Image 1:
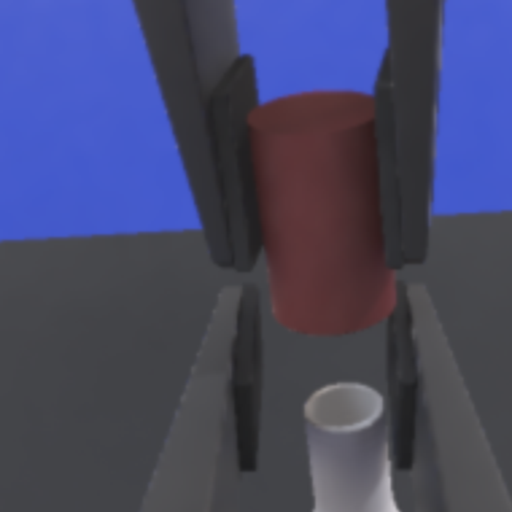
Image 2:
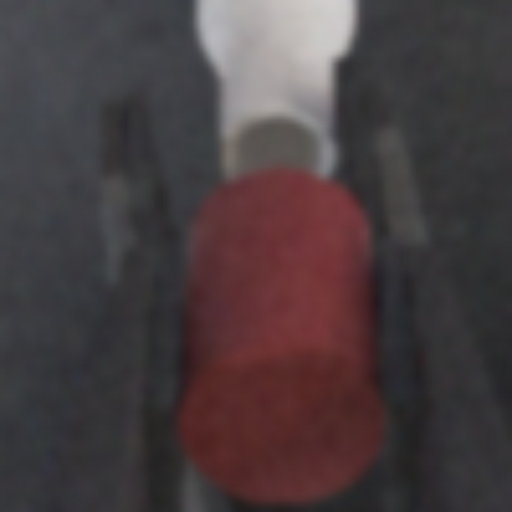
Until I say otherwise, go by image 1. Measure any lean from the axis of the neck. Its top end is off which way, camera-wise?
Away from the camera.
